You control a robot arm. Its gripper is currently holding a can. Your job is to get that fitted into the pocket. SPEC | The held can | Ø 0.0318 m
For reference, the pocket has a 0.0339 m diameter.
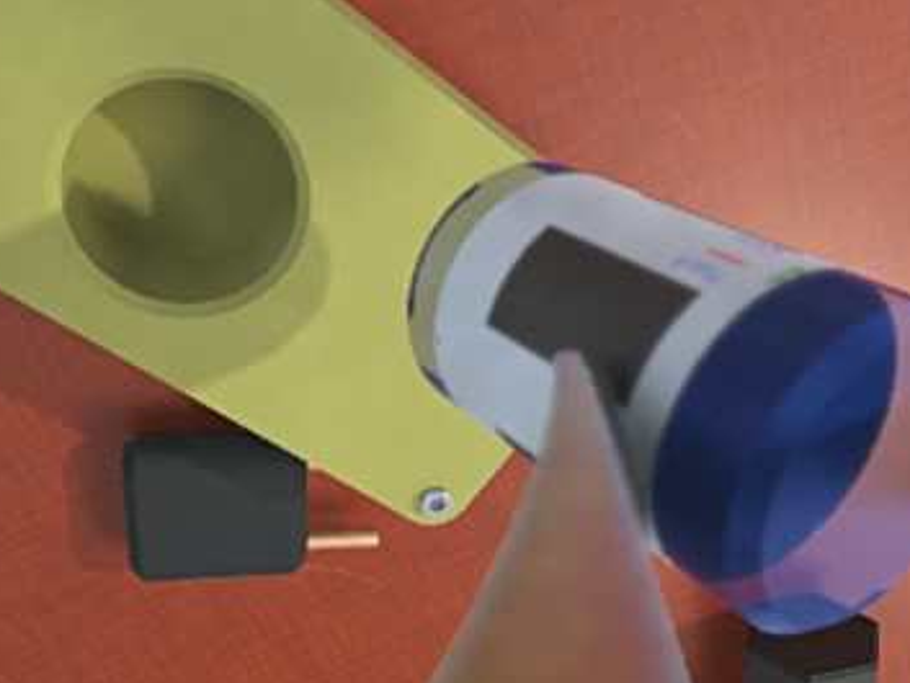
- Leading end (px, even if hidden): [510, 286]
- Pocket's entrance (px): [181, 199]
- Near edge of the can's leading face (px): [496, 180]
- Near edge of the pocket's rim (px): [143, 83]
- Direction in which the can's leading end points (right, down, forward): [-0.53, -0.39, 0.75]
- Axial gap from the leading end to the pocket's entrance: 35.3 mm
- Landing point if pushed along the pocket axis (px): [457, 202]
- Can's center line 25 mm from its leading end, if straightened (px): [565, 373]
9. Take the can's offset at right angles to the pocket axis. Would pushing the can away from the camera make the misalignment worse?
Yes
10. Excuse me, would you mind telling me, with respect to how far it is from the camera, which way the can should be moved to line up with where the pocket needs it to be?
Nearer the camera
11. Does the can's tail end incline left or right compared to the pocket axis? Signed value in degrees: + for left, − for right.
-21
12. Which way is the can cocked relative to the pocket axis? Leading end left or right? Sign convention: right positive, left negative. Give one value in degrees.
-21
